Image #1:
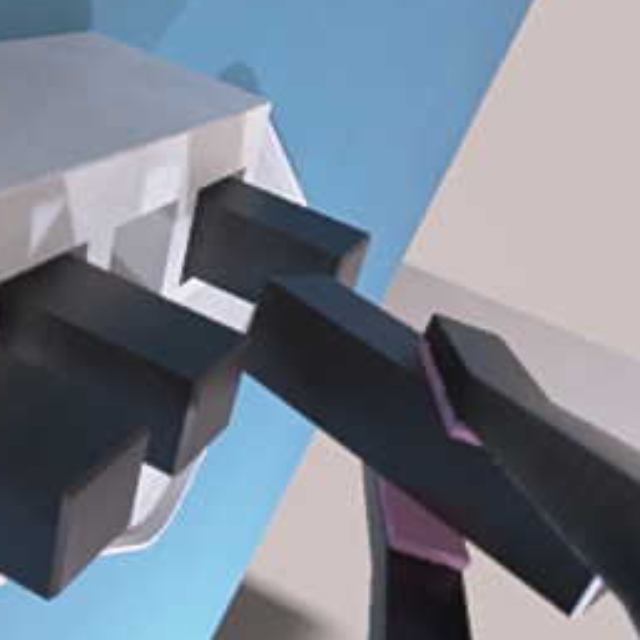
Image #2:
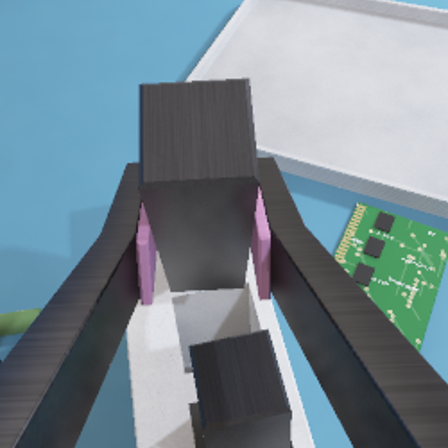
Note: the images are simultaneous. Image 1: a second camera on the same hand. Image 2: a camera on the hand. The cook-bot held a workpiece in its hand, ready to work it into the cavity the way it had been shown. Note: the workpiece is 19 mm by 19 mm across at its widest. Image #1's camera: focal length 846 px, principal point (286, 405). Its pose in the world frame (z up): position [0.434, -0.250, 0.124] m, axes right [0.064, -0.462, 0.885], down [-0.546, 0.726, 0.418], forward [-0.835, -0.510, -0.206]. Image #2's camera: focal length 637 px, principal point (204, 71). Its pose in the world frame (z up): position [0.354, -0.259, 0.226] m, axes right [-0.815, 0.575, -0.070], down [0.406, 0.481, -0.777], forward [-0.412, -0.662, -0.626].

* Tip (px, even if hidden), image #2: (205, 254)
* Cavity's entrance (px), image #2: (217, 325)
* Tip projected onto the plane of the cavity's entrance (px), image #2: (212, 315)
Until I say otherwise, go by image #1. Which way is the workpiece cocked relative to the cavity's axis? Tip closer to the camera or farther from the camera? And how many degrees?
19° farther
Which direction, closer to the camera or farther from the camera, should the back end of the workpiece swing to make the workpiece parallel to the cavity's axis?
Farther
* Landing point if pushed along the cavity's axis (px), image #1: (148, 258)
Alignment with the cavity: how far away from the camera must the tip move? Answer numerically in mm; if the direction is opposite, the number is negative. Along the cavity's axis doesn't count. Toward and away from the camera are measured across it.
-3
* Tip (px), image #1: (279, 317)
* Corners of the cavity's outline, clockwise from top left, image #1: (114, 228), (179, 197), (159, 299), (97, 338)
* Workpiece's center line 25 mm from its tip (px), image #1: (373, 381)
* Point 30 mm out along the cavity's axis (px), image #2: (211, 265)
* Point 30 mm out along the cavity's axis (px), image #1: (269, 325)
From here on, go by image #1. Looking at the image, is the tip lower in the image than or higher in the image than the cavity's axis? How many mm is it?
2 mm higher
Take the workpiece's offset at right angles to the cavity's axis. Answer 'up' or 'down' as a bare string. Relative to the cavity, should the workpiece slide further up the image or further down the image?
down
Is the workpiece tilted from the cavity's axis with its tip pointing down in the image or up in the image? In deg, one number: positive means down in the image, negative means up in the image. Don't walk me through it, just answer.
-9
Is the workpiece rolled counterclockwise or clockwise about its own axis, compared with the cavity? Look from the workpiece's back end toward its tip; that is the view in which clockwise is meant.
Clockwise
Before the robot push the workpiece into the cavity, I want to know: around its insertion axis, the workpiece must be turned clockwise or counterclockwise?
Counterclockwise
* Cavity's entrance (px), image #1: (139, 267)
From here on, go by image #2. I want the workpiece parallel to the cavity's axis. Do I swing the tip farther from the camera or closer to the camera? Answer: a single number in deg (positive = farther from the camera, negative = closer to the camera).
-21
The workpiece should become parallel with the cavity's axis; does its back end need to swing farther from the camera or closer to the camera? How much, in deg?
21° farther
